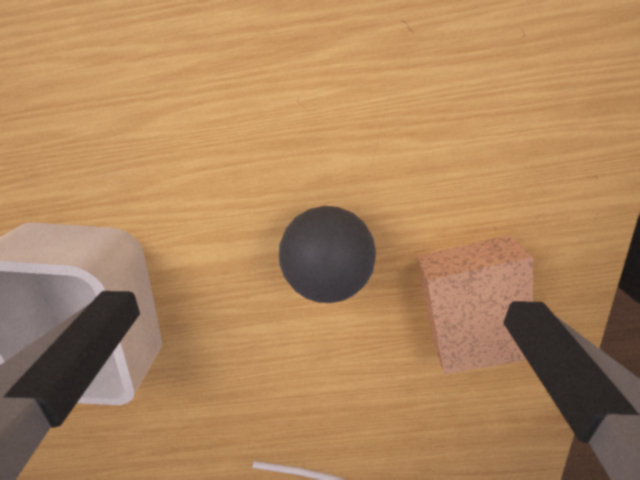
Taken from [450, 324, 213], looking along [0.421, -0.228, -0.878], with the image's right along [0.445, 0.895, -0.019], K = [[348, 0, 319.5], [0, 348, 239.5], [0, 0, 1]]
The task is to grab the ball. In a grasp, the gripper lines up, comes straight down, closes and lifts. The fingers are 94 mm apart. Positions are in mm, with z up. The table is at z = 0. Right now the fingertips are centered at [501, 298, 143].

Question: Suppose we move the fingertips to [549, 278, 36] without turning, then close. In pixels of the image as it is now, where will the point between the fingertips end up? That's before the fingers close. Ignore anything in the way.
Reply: [330, 259]

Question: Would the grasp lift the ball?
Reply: Yes.
